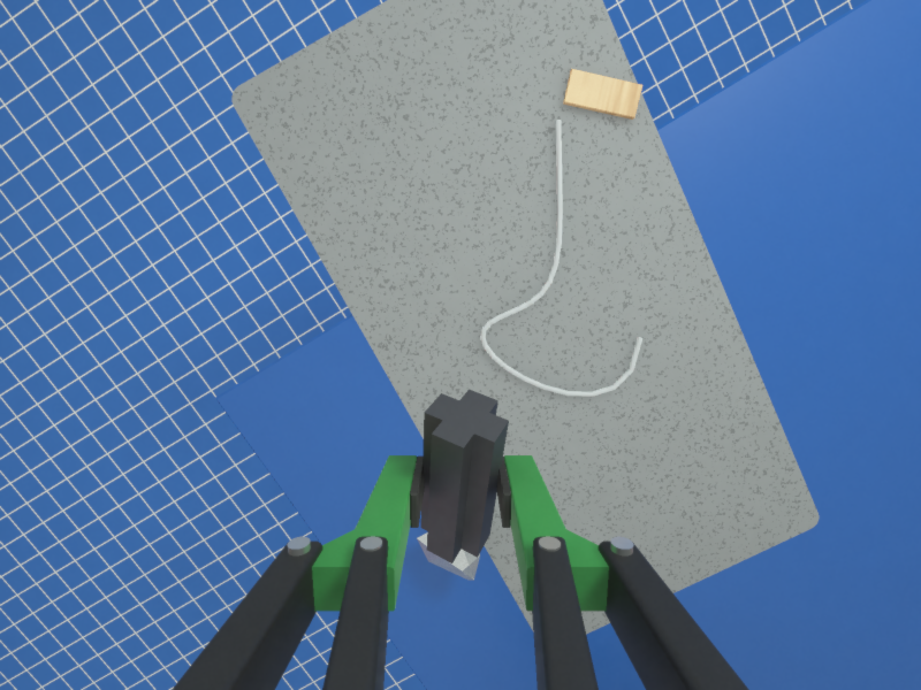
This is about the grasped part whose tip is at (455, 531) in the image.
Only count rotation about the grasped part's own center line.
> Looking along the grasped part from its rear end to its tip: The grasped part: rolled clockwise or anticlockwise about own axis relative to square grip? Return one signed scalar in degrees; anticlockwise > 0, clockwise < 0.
-28
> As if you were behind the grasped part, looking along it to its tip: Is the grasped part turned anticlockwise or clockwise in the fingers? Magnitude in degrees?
28 degrees clockwise
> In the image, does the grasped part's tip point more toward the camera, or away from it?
Away
